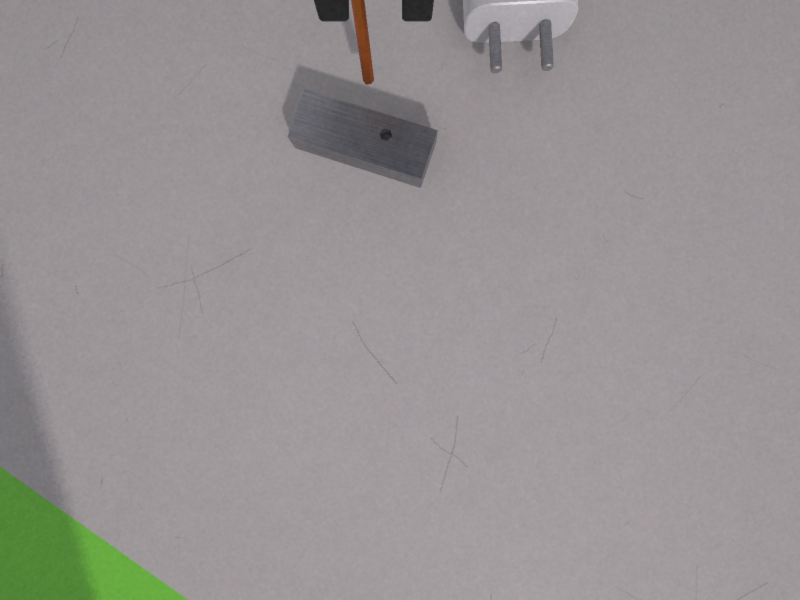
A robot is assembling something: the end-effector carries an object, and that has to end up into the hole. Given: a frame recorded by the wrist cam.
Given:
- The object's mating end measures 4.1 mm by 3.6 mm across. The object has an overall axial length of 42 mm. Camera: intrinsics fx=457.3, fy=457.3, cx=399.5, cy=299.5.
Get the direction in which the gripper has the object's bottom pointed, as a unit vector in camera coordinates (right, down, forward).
[0.05, 0.37, 0.93]

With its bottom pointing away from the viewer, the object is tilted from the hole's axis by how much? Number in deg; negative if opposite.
-18

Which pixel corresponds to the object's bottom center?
x=368, y=81

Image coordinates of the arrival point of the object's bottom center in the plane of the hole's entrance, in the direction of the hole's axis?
x=369, y=85

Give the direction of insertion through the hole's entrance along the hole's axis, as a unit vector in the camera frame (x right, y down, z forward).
[0.03, 0.06, 1.00]

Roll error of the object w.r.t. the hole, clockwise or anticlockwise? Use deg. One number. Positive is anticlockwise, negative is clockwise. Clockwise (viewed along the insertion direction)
+19

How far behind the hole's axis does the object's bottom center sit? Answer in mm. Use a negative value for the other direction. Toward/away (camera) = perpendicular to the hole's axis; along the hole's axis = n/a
+20

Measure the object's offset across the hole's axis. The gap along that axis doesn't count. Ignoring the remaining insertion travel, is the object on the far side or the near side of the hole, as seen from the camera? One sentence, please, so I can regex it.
It is on the far side.

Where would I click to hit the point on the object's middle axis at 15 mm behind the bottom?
x=363, y=45

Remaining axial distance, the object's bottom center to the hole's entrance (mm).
3 mm

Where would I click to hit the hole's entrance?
x=385, y=134

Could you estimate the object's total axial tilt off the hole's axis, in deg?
18
